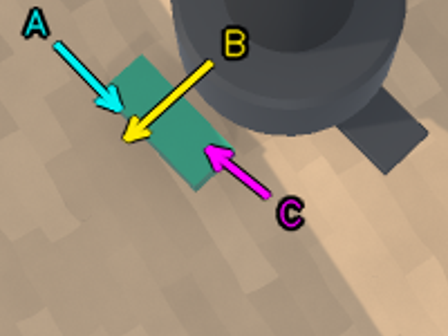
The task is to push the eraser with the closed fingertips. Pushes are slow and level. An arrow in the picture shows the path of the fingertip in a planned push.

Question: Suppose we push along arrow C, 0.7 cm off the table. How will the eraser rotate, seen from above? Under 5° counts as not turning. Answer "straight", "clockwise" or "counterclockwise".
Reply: straight
